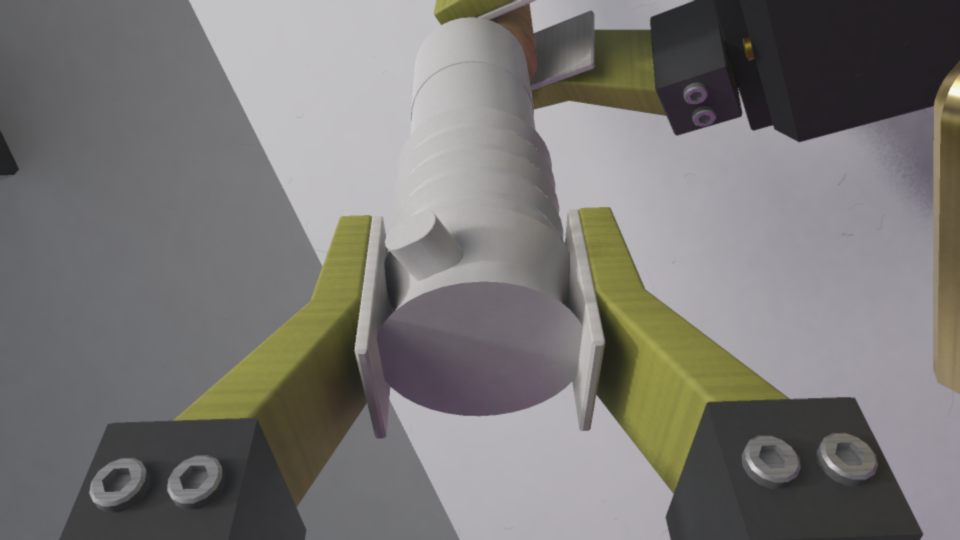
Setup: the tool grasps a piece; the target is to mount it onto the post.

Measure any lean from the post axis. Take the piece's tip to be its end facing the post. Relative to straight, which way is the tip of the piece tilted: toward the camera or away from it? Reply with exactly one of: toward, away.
away
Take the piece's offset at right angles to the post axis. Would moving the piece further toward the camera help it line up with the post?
No
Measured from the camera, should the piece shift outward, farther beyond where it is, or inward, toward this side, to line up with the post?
Outward
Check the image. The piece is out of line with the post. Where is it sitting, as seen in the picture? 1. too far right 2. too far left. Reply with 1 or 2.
2
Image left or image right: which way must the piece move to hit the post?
Image right
